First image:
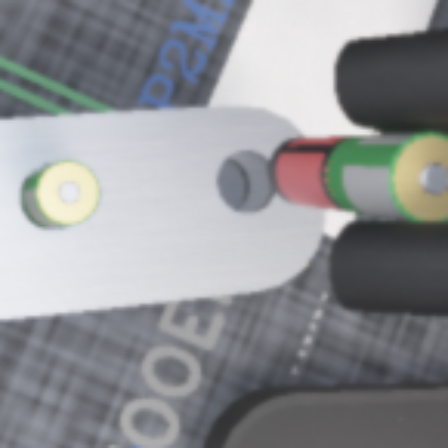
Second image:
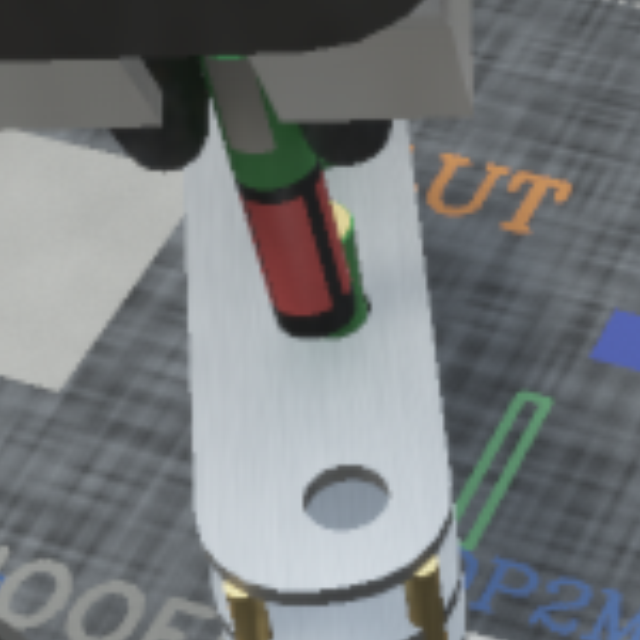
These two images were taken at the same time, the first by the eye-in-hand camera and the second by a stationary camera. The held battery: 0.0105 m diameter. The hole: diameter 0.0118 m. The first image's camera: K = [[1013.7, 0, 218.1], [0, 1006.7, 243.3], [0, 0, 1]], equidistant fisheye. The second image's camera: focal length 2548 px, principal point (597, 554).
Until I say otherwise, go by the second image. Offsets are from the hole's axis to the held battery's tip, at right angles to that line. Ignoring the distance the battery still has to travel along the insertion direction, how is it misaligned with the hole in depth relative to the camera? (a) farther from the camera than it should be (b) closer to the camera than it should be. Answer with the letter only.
a
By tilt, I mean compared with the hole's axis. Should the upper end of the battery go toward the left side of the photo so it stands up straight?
No
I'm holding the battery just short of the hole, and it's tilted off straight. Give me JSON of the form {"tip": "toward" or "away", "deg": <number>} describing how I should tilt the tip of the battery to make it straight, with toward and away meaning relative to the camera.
{"tip": "away", "deg": 3}
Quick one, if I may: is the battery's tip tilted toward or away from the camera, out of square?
Toward
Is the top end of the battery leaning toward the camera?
No
